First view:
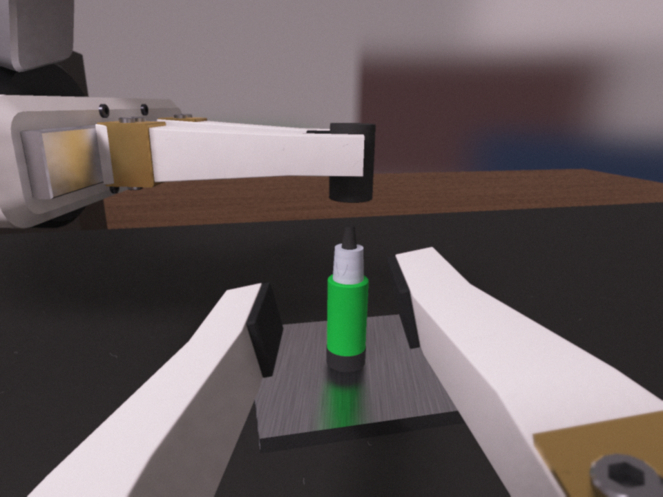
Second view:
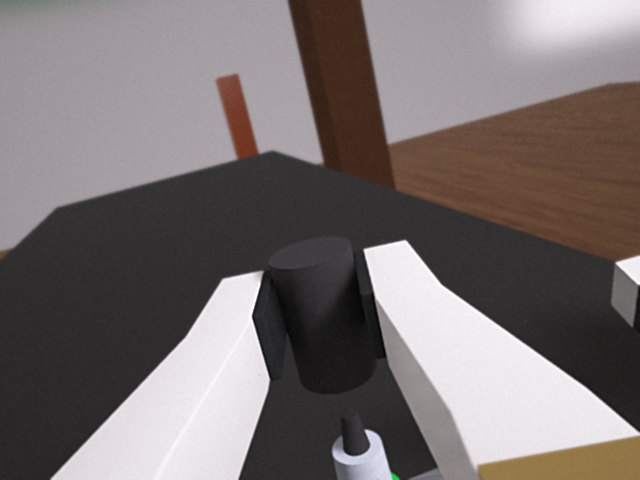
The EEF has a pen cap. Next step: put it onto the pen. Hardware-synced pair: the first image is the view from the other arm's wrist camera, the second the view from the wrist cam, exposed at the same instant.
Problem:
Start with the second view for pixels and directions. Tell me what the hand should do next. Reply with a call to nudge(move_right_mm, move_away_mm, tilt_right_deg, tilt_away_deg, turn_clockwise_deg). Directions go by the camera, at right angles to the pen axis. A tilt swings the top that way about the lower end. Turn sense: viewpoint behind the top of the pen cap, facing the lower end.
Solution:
nudge(0.0, 0.0, 0, 0, 0)
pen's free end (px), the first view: (349, 225)
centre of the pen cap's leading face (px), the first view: (350, 198)
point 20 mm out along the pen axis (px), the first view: (351, 178)
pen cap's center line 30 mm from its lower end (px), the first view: (352, 123)
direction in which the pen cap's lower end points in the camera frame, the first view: [-0.02, 0.95, 0.31]
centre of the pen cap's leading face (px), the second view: (338, 371)
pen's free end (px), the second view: (348, 413)
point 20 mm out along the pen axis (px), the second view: (330, 340)
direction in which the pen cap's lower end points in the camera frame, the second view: [0.22, 0.93, 0.29]
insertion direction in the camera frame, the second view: [0.22, 0.93, 0.29]
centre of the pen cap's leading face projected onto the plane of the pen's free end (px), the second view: (348, 413)
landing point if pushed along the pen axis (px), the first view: (349, 225)
